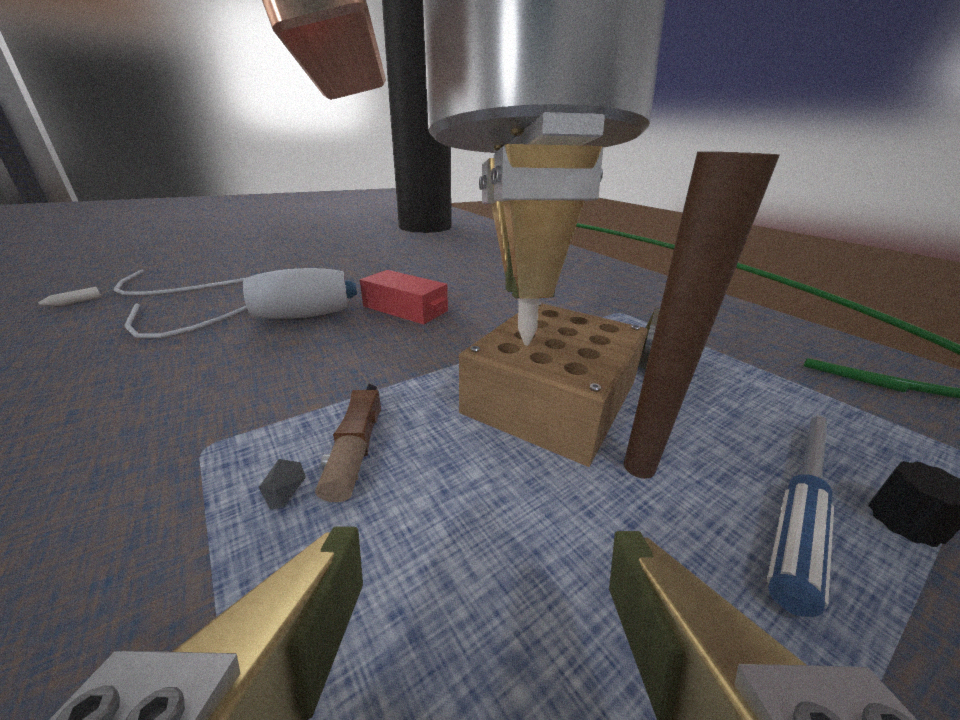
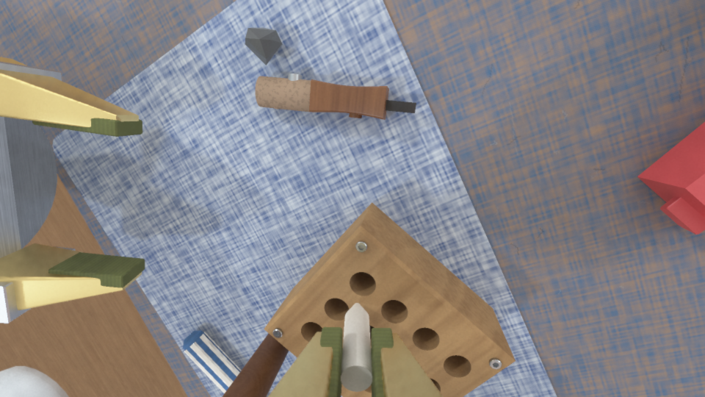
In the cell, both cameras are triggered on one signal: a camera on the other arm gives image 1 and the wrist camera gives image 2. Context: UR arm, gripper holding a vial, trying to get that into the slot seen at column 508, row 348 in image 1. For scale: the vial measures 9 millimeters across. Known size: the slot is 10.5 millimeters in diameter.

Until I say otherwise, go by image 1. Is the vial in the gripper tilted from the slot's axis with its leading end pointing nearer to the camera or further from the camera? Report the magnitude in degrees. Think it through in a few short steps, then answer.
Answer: If it were straight, the vial would be seen about 63° from end-on
It's seen about 72° from end-on
Its tail end leans 72 - 63 = 9° further from the camera, so its leading end points nearer to the camera
Final answer: 9 degrees nearer
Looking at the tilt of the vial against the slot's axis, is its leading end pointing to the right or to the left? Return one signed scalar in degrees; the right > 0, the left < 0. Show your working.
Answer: Leading end at [526, 344]
20 mm back along its center line: [528, 302]
If it were straight, that would be at [530, 304]
The difference has a component of 2.0 px to the left
At about 2.25 px/mm, that's 2.0 / 2.25 = 0.9 mm
Its tail end leans asin(0.9 / 20) = 3° that way, so its leading end points to the right
Final answer: 3
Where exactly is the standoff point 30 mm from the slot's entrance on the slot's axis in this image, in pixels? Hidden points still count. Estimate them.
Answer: [512, 287]
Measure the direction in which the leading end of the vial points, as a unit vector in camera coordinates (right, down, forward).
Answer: [0.00, 0.94, 0.35]
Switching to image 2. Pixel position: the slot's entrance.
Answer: [362, 284]
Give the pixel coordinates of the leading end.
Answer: [357, 305]
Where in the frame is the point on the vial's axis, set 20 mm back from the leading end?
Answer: [356, 341]
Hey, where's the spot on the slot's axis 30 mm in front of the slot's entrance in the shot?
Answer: [347, 336]
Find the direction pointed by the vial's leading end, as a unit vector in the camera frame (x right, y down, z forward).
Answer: [0.02, -0.25, 0.97]
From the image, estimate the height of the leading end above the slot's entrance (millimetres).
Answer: 2.4
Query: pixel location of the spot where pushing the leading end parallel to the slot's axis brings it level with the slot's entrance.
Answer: [358, 301]
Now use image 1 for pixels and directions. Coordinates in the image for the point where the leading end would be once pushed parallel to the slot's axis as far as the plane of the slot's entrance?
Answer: [526, 349]
